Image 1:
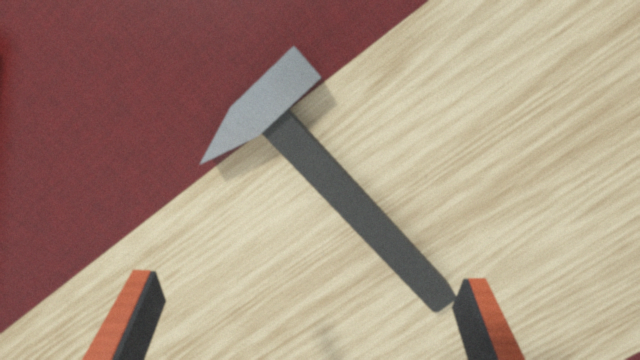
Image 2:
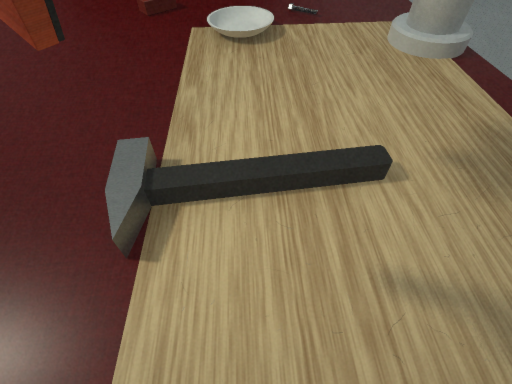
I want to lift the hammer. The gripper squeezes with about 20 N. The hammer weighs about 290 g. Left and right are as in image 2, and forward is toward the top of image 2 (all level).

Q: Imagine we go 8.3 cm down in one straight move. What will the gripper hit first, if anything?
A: Nothing
